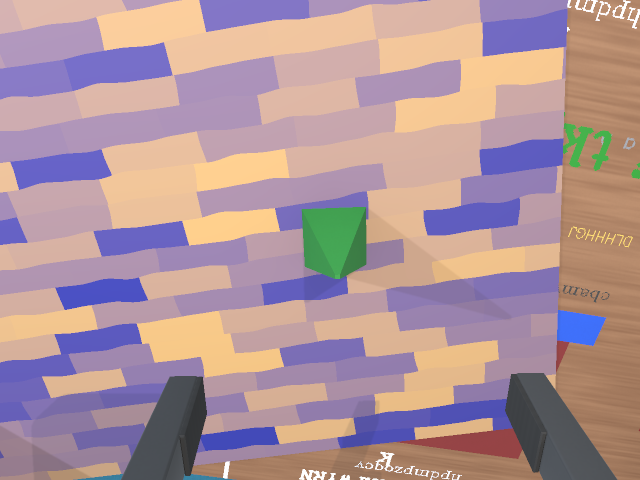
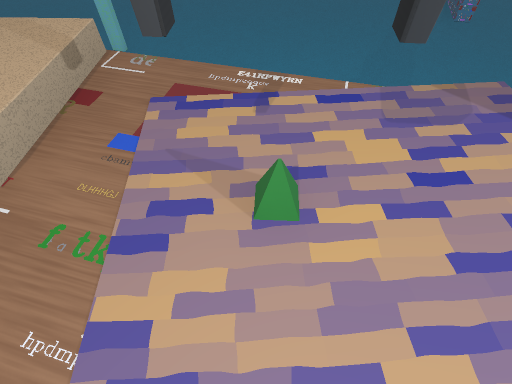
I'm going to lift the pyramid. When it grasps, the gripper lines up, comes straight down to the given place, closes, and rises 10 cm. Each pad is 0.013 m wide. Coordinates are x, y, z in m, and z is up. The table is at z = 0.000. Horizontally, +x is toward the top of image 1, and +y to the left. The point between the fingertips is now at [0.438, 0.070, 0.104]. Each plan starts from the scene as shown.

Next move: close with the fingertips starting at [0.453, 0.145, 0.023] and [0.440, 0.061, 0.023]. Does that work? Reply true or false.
true

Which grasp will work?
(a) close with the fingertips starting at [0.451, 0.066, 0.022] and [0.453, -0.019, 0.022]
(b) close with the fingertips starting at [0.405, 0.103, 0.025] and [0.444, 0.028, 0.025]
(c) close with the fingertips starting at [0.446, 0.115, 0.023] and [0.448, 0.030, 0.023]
(c)

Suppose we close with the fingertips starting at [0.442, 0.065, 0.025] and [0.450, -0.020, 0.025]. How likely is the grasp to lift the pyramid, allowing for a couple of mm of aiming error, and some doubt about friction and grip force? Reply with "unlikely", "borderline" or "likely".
unlikely

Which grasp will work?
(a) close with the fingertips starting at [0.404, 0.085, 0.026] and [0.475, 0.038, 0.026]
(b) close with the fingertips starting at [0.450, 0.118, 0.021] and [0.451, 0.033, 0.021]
(b)

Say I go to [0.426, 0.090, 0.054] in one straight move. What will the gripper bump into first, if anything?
Nothing

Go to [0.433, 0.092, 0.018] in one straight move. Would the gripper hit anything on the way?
No
